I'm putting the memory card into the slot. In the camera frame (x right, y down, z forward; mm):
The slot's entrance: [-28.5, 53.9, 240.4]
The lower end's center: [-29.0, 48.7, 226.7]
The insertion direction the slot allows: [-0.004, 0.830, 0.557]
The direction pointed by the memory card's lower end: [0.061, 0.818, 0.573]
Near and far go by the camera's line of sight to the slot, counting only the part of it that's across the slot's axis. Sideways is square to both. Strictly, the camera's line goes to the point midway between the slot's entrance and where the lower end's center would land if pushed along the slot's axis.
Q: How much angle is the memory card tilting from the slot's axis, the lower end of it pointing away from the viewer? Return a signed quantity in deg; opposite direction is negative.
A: 1
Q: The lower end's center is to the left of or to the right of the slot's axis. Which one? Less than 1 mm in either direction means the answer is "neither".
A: Left
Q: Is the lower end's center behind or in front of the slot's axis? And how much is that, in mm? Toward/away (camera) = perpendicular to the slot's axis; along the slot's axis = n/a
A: In front, 8.2 mm
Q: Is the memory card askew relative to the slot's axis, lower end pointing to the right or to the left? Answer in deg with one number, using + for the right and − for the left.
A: 4
